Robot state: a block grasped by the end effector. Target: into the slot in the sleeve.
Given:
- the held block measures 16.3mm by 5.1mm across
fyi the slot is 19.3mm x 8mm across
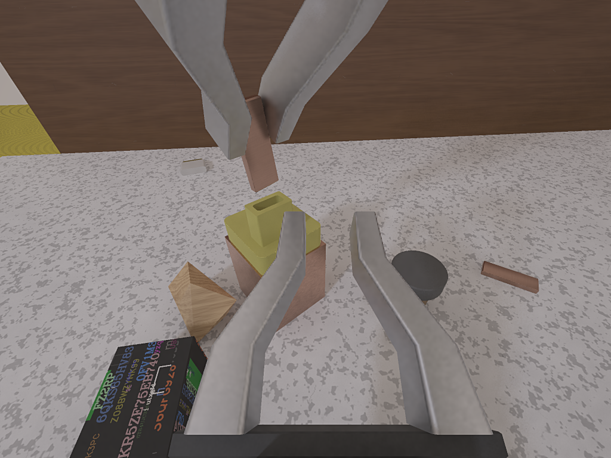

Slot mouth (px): [268, 202]
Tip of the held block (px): [265, 185]
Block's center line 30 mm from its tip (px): [252, 133]
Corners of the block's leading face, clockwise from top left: [252, 190], [273, 179], [277, 181], [256, 192]
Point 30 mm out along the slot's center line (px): [261, 156]
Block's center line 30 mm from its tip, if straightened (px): [257, 132]
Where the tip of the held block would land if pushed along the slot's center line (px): [268, 207]

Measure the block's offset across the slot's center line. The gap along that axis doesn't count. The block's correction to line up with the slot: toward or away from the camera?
Away

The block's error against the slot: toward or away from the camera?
Toward

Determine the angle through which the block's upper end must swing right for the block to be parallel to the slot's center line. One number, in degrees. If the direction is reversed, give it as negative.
+5

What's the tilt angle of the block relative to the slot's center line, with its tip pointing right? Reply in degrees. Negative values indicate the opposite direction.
+5
